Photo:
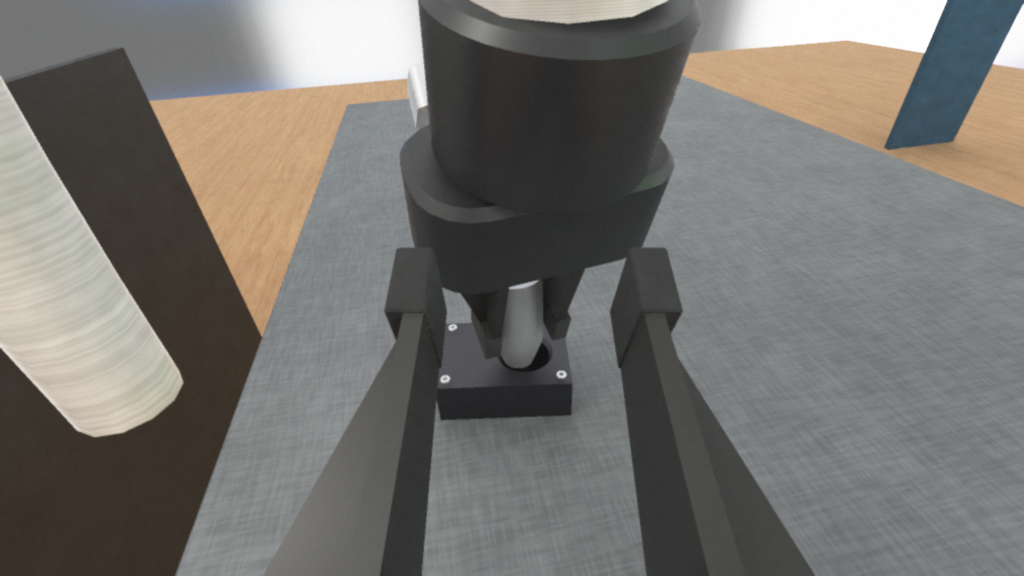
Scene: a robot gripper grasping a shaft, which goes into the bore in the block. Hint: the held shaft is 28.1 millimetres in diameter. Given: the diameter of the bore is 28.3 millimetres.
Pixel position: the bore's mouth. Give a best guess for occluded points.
(524, 351)
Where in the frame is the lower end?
(518, 357)
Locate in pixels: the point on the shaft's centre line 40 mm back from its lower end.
(515, 301)
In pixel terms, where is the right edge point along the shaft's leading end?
(533, 357)
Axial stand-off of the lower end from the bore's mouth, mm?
0 mm
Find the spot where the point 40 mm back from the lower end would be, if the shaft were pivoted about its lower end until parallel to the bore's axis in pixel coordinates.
(515, 301)
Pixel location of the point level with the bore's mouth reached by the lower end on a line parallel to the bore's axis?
(518, 358)
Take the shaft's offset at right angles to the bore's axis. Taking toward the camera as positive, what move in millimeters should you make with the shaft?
-5 mm
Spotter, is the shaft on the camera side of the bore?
Yes
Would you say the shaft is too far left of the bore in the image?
Yes
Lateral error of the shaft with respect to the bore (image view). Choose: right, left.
Left
